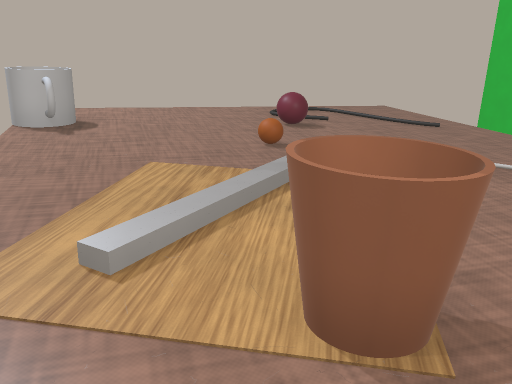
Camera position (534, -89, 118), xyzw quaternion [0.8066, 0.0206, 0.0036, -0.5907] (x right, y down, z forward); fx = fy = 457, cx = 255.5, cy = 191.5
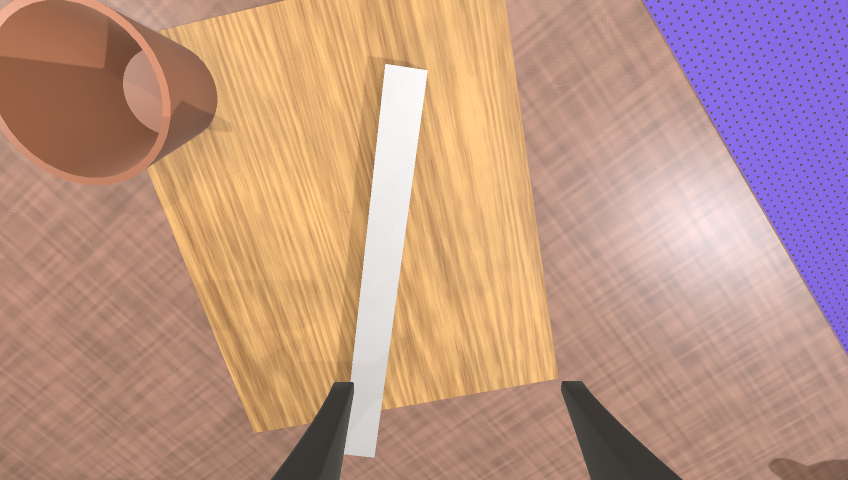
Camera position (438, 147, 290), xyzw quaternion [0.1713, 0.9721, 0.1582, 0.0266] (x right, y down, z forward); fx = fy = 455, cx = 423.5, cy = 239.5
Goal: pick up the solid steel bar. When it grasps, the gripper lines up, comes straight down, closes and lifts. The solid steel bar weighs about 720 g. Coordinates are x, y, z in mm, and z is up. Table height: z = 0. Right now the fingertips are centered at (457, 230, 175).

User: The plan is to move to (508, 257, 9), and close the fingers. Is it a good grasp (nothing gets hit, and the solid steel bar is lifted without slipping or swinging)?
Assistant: Yes.

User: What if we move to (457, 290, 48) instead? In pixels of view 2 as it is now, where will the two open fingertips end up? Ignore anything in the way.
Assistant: (422, 334) and (525, 334)

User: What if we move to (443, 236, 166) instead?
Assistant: (407, 370) and (601, 369)

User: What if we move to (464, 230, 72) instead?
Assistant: (370, 266) and (490, 265)

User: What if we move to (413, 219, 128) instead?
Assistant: (466, 253) and (630, 252)

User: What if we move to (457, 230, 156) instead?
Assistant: (362, 352) and (544, 351)

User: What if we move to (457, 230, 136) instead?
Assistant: (368, 323) and (531, 322)

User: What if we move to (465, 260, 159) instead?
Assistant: (373, 432) and (547, 431)
